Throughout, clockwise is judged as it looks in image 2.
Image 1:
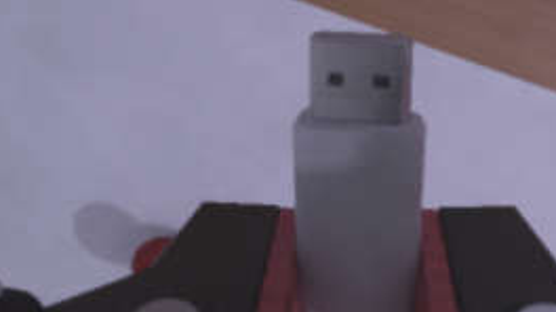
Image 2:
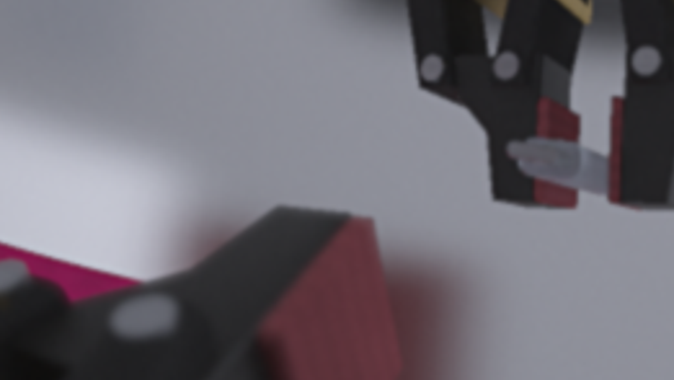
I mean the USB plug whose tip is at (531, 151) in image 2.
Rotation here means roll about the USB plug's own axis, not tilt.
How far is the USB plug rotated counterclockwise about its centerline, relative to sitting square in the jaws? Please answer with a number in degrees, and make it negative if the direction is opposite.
-7
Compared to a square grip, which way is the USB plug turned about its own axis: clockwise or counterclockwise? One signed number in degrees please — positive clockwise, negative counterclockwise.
7
